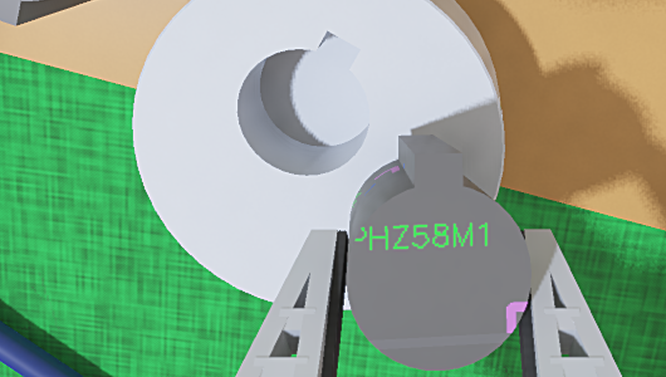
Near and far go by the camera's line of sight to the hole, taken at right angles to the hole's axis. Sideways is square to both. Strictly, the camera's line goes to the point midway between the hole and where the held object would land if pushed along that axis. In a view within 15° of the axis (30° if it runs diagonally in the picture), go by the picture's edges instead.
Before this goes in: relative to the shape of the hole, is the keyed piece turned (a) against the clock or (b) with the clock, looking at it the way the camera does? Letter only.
a

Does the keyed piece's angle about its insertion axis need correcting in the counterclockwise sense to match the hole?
No.

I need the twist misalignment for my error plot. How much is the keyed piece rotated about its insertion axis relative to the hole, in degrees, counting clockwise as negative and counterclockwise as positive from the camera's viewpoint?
30°

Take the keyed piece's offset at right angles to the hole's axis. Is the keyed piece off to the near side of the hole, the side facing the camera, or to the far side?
far

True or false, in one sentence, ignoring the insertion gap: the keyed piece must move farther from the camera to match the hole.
False, it must not move farther from the camera.

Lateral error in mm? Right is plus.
26.8 mm

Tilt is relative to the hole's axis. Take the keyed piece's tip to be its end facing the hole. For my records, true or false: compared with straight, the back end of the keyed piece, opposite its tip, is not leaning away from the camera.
True

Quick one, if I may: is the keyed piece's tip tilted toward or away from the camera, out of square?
Away

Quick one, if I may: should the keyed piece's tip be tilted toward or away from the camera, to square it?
Toward

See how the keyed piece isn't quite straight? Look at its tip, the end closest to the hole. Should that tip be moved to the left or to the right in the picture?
Right
